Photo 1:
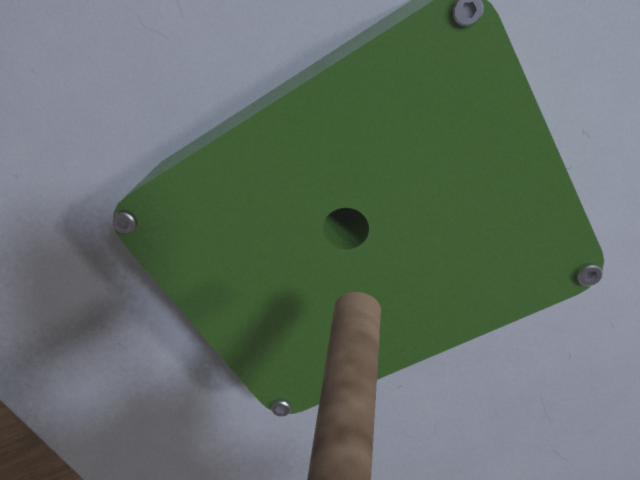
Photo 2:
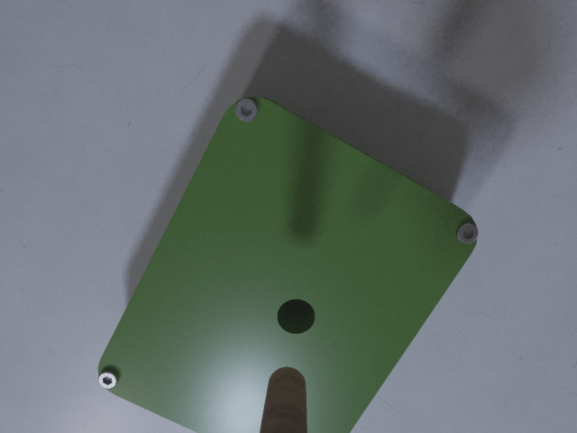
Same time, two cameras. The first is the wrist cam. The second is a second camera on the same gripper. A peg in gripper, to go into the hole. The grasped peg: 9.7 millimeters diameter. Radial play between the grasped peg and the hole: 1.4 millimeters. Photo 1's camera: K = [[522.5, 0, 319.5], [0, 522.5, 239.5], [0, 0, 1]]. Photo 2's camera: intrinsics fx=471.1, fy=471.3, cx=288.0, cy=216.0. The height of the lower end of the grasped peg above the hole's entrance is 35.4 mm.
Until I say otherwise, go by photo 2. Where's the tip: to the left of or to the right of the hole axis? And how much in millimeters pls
3 mm left
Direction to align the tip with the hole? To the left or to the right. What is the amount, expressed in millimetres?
3 mm right
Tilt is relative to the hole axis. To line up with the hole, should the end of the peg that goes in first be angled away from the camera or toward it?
toward
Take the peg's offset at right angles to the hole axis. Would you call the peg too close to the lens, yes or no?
No
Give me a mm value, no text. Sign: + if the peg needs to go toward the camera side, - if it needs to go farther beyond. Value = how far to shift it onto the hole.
1
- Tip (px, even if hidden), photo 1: [358, 304]
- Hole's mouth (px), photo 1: [345, 229]
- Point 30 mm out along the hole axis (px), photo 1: [343, 288]
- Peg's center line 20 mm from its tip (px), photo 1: [349, 383]
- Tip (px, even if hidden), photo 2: [287, 383]
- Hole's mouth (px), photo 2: [296, 316]
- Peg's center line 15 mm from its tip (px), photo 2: [285, 410]
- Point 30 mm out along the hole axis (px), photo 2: [297, 367]
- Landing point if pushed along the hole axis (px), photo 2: [287, 319]
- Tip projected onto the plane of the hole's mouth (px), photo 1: [357, 230]
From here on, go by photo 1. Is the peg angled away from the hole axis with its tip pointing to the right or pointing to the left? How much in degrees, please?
5 deg right
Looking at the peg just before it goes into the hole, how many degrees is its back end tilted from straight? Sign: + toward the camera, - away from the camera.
-11°
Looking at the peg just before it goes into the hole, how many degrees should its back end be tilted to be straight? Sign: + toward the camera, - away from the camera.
+11°
